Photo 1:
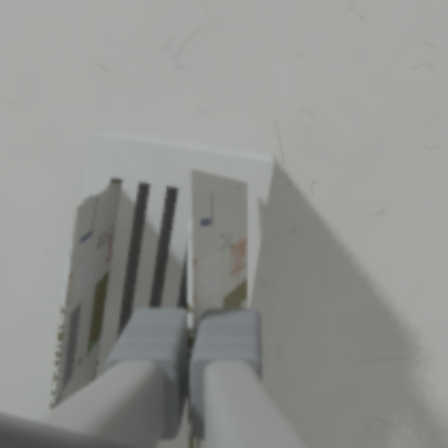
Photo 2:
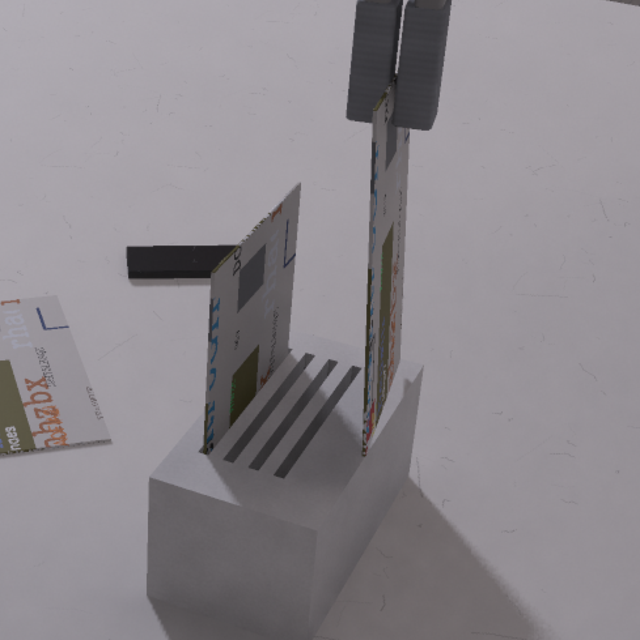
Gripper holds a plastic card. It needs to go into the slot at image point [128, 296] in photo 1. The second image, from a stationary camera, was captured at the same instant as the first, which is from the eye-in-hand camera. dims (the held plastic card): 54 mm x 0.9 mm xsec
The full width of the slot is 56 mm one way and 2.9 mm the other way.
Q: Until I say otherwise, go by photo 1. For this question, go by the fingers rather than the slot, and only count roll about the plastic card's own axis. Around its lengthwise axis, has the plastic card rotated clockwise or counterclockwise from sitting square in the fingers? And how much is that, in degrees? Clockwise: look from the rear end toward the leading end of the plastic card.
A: 0°
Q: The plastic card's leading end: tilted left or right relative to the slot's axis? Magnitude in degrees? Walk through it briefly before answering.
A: Leading end at (245, 297)
50 mm back along its center line: (219, 323)
If it were straight, that would be at (242, 351)
The difference has a component of 22.7 px left
At about 5.42 px/mm, that's 22.7 / 5.42 = 4.2 mm
Its rear end leans asin(4.2 / 50) = 5° that way, so its leading end points right
Answer: right, 5°
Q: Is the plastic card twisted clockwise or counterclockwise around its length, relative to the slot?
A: counterclockwise
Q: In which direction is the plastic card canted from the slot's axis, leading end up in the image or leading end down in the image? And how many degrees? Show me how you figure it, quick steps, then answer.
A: Leading end at (245, 297)
50 mm back along its center line: (219, 323)
If it were straight, that would be at (242, 351)
The difference has a component of 27.1 px up in the image
At about 5.26 px/mm, that's 27.1 / 5.26 = 5.2 mm
Its rear end leans asin(5.2 / 50) = 6° that way, so its leading end points down in the image
Answer: down, 6°
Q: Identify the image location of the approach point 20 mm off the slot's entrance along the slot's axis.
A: (116, 314)
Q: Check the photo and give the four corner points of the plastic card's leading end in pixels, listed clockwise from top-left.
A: (244, 188), (247, 188), (247, 404), (243, 404)
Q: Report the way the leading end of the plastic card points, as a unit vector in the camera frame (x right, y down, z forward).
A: [0.08, -0.14, 0.99]
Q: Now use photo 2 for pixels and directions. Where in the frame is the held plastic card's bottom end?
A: (382, 406)
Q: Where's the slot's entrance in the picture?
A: (271, 404)
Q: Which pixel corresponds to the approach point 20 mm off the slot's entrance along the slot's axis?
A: (276, 340)
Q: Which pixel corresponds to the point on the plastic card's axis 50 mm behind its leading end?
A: (389, 223)
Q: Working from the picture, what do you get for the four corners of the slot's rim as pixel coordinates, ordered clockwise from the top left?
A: (305, 352), (315, 355), (233, 463), (222, 459)
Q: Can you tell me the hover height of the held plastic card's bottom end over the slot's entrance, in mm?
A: 5.3 mm
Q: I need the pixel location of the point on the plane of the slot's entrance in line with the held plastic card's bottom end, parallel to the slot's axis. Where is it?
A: (380, 423)
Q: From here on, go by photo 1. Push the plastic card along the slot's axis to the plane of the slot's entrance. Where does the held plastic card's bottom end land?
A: (245, 293)
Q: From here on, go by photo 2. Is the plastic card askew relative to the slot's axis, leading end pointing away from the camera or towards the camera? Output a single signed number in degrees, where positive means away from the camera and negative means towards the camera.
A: -7
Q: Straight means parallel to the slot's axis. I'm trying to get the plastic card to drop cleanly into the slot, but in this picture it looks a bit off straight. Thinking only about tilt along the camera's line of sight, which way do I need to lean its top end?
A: Toward the camera
